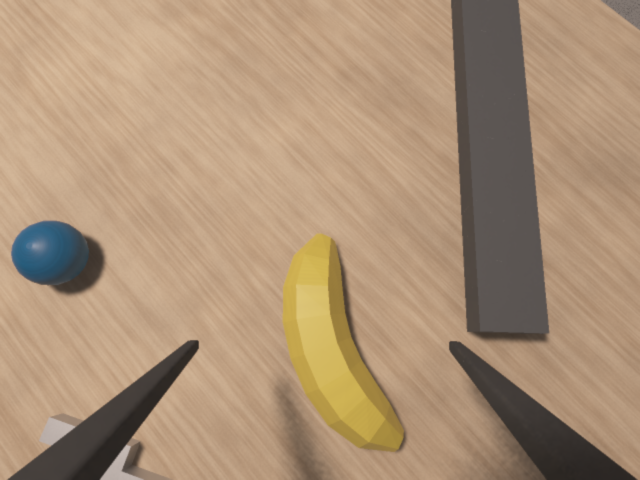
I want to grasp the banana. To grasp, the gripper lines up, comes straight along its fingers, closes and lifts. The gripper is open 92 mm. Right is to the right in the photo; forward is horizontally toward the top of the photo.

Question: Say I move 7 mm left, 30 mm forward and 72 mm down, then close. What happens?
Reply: It's held firmly, and lifts cleanly.

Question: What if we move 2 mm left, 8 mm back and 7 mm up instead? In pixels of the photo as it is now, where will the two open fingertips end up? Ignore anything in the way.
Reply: [187, 369] and [451, 371]

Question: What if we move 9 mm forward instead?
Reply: [200, 320] and [447, 321]

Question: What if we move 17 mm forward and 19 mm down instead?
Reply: [214, 302] and [432, 303]

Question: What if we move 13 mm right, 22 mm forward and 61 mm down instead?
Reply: [261, 299] and [437, 300]
